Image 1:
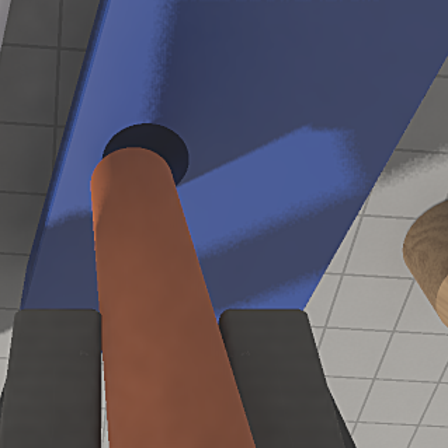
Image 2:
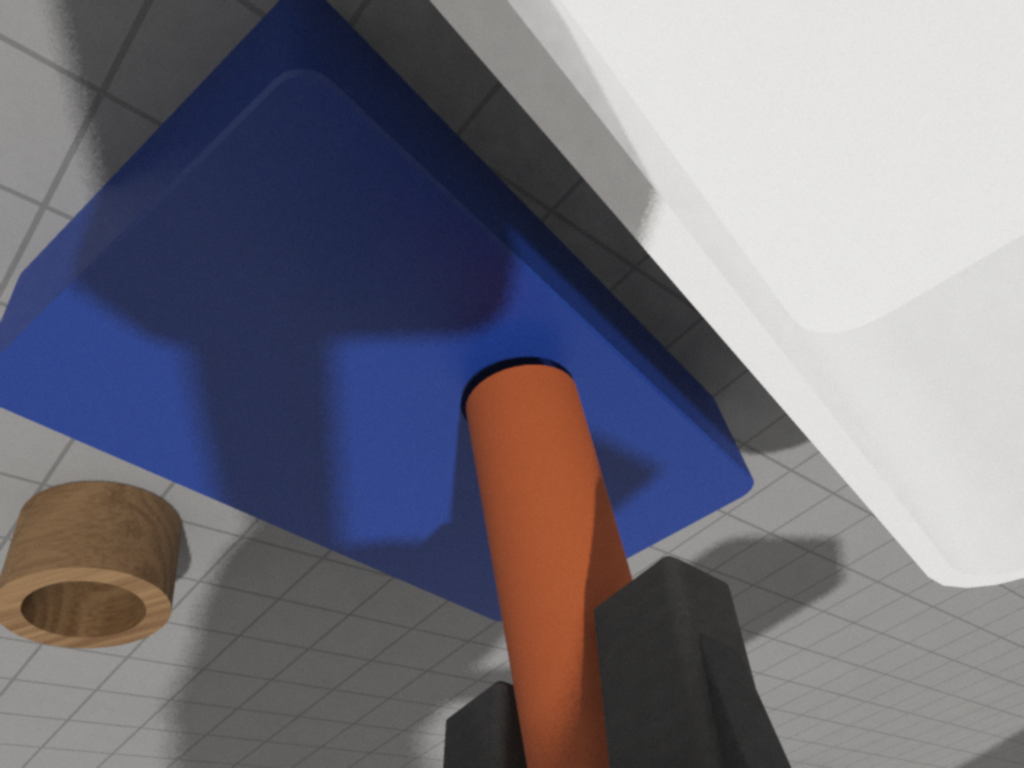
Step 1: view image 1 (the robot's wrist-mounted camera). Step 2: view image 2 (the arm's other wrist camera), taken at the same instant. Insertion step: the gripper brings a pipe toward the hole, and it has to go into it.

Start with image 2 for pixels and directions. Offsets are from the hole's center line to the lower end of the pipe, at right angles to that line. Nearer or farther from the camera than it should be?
nearer
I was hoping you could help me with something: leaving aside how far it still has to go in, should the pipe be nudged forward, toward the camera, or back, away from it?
back
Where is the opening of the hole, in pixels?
(518, 398)
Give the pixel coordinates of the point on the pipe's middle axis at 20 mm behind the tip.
(559, 563)
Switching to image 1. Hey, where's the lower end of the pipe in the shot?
(131, 183)
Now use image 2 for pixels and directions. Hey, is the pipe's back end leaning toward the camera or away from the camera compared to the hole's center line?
away
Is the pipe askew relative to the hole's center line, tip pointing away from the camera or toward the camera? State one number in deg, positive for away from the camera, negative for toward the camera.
-4
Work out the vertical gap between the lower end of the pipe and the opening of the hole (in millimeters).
3.3
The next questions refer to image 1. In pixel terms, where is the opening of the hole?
(145, 161)
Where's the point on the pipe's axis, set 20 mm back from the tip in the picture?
(147, 267)
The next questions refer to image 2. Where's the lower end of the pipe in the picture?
(521, 402)
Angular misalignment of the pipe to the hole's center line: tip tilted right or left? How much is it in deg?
1° right
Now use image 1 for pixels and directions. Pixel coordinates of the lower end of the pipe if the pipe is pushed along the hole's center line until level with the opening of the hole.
(130, 171)
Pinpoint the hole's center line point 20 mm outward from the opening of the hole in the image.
(154, 243)
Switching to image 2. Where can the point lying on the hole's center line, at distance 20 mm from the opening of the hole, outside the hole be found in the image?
(554, 543)
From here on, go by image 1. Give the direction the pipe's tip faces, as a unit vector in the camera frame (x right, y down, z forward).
[-0.06, -0.42, 0.91]
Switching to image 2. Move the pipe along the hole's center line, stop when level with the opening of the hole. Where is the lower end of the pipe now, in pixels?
(516, 381)
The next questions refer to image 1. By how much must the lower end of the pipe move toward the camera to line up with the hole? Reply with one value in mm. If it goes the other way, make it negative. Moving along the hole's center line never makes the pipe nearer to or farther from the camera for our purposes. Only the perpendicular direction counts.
1.8
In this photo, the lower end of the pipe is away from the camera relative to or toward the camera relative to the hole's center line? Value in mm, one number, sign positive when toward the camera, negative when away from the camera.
-1.8
